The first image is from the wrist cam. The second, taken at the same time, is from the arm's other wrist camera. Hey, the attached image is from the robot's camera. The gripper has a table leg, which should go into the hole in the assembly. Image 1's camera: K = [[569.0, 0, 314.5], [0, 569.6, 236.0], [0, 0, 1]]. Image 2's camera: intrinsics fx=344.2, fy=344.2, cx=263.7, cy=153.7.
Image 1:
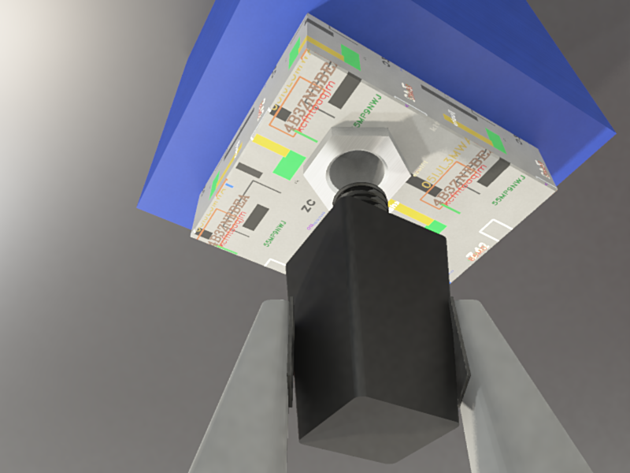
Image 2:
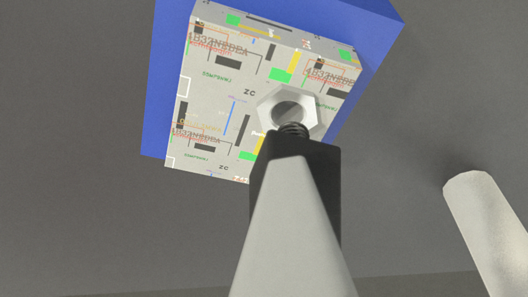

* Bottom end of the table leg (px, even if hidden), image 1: (360, 201)
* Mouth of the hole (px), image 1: (357, 175)
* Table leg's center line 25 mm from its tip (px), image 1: (364, 268)
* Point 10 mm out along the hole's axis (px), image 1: (358, 196)
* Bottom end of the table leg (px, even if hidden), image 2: (292, 133)
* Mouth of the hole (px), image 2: (287, 115)
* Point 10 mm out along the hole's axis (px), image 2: (288, 128)
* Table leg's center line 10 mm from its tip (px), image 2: (292, 148)
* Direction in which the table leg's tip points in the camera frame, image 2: [0.06, -0.70, 0.71]
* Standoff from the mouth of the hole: 14.2 mm
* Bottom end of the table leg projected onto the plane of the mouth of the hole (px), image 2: (291, 115)
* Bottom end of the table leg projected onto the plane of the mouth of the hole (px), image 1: (357, 170)
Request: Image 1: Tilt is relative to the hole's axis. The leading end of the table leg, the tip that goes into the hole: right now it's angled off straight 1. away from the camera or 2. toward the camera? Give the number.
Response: 2
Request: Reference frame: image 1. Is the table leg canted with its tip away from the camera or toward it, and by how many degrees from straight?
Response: Tip toward the camera, 3.3°
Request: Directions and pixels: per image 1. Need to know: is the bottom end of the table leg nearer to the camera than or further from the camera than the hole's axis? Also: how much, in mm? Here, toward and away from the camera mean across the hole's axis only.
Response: Nearer, 1.7 mm
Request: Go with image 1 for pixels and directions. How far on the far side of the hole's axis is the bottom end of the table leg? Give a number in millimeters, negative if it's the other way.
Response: -1.7
